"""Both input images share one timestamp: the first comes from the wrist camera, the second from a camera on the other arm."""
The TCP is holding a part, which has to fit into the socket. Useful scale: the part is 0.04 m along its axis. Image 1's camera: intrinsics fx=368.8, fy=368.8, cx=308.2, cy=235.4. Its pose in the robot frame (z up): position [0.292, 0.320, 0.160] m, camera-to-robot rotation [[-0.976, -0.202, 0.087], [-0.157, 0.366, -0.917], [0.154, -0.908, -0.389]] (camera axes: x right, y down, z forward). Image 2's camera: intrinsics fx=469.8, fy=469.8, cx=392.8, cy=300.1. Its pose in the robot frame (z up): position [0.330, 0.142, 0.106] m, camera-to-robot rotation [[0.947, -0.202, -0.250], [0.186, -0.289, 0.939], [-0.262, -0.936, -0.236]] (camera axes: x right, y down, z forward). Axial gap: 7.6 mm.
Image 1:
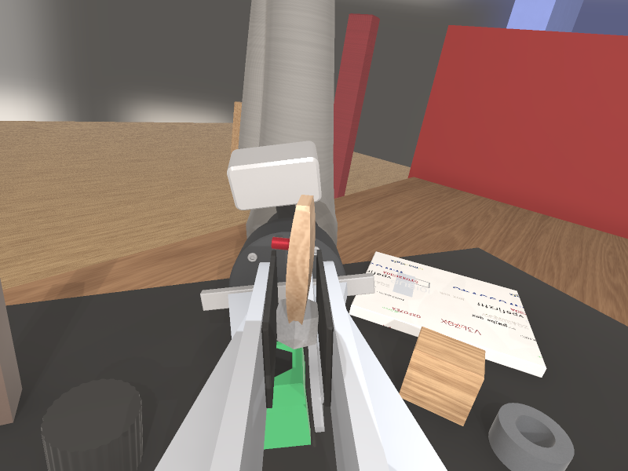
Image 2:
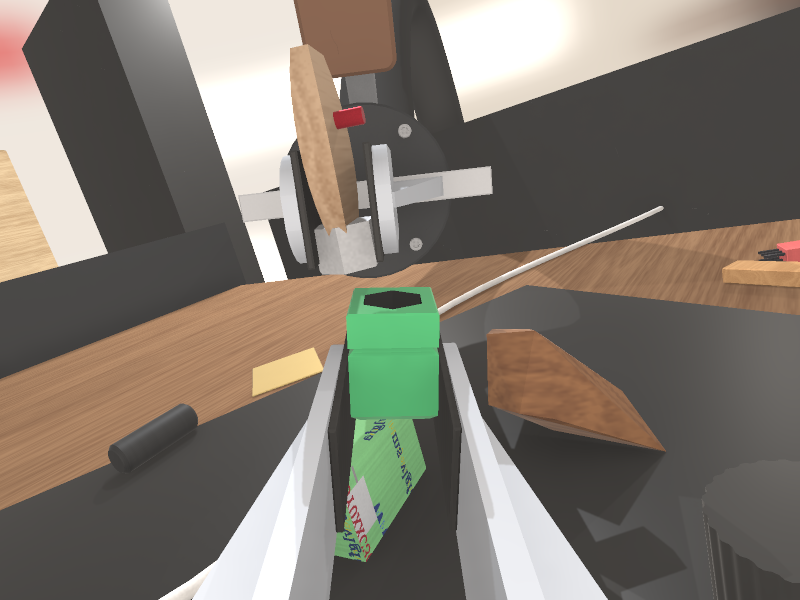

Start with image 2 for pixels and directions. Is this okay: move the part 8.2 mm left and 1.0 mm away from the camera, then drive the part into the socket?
No. That move goes the wrong way. Swing the part's back end 9° right, pivoting on its tip. Roll it 8° counterclockwise, as seen from its back end. Move the part 8.2 mm right and 1.0 mm away from the camera. Then slide it straight in.
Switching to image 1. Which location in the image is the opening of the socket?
(271, 362)
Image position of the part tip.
(296, 335)
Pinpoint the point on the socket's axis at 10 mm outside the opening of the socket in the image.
(267, 333)
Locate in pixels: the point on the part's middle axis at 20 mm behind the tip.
(300, 273)
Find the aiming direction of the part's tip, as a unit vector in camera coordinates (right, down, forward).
[-0.06, 0.93, 0.36]
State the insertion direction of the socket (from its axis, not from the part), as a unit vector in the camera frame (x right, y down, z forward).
[0.10, 0.93, 0.35]
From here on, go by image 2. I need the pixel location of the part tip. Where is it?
(352, 266)
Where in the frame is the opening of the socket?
(392, 299)
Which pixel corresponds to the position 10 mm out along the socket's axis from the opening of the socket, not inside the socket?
(391, 252)
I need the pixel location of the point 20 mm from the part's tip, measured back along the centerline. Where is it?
(331, 167)
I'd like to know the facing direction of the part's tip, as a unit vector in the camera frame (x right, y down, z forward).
[0.18, 0.94, 0.28]
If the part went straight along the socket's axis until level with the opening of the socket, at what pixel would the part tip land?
(353, 301)
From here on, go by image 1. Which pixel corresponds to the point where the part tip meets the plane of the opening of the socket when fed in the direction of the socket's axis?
(299, 356)
